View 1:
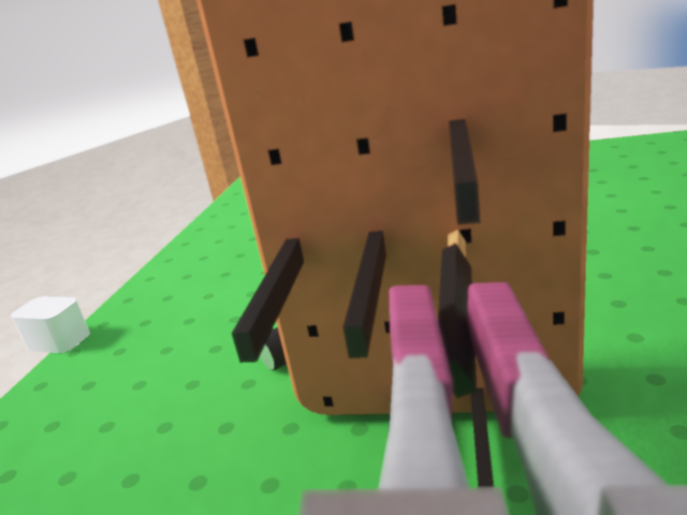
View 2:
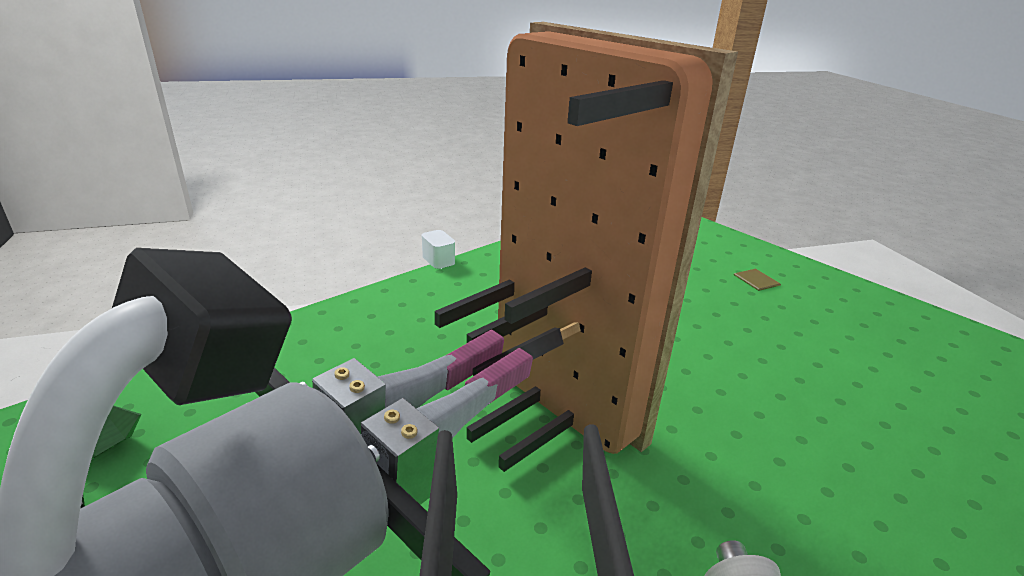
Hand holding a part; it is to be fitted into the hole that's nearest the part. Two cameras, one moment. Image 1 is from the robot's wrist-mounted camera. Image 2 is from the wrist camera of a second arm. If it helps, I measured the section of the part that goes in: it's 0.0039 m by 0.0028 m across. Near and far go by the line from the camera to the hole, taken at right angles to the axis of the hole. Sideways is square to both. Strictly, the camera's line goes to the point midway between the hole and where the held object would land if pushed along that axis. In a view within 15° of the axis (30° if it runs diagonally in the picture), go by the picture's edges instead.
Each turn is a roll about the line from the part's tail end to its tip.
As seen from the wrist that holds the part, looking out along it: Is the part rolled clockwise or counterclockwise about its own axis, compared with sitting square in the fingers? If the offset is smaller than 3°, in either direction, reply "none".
Counterclockwise
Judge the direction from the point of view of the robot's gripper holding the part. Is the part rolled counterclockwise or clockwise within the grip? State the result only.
Counterclockwise
